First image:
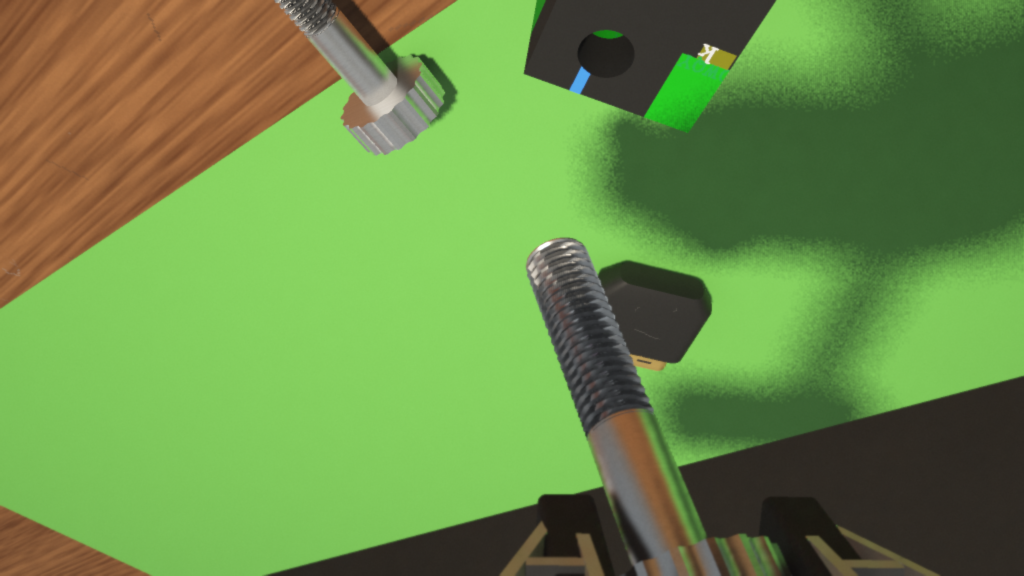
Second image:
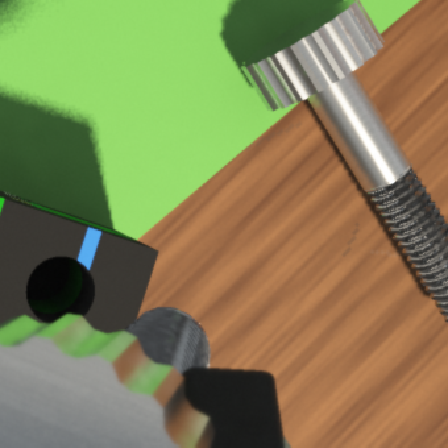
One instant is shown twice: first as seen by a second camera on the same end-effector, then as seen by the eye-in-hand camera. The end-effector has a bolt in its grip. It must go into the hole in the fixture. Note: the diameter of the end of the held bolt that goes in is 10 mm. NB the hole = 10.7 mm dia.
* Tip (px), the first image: (555, 258)
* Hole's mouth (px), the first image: (605, 54)
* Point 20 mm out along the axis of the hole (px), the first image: (599, 124)
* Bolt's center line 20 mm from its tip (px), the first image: (596, 362)
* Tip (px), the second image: (167, 350)
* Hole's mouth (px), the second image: (60, 291)
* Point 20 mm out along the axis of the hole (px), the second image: (81, 311)
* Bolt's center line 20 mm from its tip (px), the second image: (136, 387)
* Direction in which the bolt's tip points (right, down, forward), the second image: [0.24, 0.04, 0.97]
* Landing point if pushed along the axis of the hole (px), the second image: (92, 287)
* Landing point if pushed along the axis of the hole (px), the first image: (579, 54)
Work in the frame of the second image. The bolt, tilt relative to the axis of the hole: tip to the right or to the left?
Right
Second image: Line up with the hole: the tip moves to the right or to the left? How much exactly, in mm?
4.9 mm left
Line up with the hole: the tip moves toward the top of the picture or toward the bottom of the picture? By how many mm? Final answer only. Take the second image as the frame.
0.4 mm down
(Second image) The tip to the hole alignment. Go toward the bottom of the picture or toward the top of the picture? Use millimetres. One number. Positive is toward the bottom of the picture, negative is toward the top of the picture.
0.4
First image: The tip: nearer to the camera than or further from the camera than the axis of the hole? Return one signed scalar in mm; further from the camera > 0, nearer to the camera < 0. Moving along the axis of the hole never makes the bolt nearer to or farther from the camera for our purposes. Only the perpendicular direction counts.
0.5
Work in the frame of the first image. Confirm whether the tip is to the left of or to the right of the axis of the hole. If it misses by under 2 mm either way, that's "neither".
Left
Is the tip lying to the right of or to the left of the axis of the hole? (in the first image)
Left
